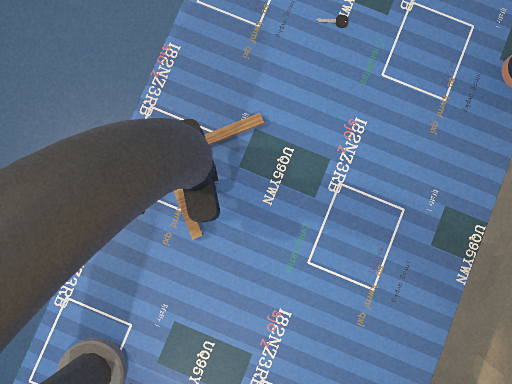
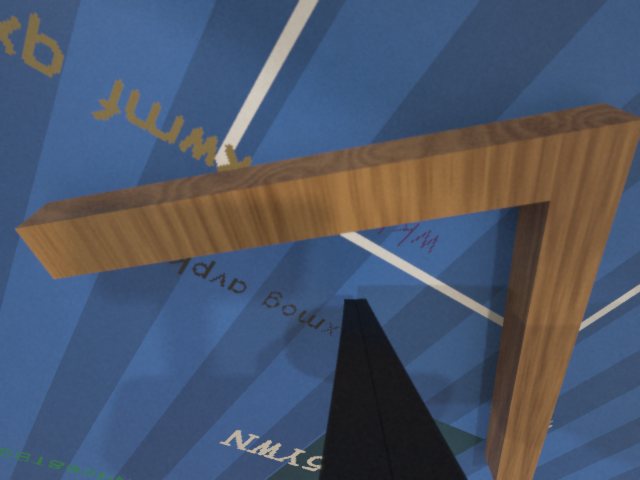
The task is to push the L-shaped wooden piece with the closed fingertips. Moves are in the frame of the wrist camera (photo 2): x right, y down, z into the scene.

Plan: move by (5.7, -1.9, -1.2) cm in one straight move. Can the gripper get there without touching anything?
No.

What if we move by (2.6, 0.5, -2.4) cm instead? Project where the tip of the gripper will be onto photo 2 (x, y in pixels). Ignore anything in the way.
(478, 359)
